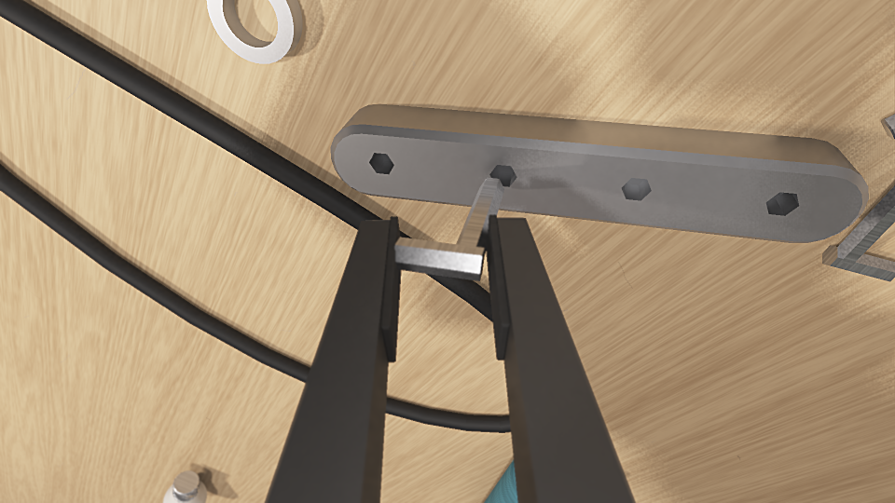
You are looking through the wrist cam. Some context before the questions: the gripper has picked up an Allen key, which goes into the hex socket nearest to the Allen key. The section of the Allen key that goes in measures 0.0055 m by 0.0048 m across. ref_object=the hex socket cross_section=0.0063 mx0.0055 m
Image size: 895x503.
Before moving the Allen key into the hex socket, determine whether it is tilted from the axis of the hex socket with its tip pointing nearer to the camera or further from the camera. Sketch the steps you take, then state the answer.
Tip at (492, 187)
30 mm back along its center line: (468, 253)
If it were straight, that would be at (468, 276)
The difference has a component of 20.9 px nearer to the camera
At about 4.31 px/mm, that's 20.9 / 4.31 = 4.8 mm
Its back end leans asin(4.8 / 30) = 9° that way, so its tip points further from the camera
=> further

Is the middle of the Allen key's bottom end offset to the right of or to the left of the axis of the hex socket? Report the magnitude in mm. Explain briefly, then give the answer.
Tip at (492, 187), hex socket at (503, 176)
Gap along the axis ≈ 3.9 mm
Pushed straight in, it lands at (494, 178)
Its miss has a component of 7.4 px to the left
Scale that way ≈ 4.39 px/mm
Offset = 7.4 / 4.39 = 1.7 mm
=> left, 1.7 mm

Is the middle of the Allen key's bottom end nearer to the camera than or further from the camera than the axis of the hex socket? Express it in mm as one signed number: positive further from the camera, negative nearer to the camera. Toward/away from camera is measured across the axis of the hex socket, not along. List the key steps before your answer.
Tip at (492, 187), hex socket at (503, 176)
Gap along the axis ≈ 3.9 mm
Pushed straight in, it lands at (494, 178)
Its miss has a component of 4.8 px further from the camera
Scale that way ≈ 3.82 px/mm
Offset = 4.8 / 3.82 = 1.3 mm
=> 1.3

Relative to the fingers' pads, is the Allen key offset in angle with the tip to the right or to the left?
right

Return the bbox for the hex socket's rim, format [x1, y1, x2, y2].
[490, 164, 516, 186]

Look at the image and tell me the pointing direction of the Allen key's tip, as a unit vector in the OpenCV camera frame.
[0.21, -0.48, 0.85]

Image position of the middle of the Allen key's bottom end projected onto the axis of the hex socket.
(501, 184)
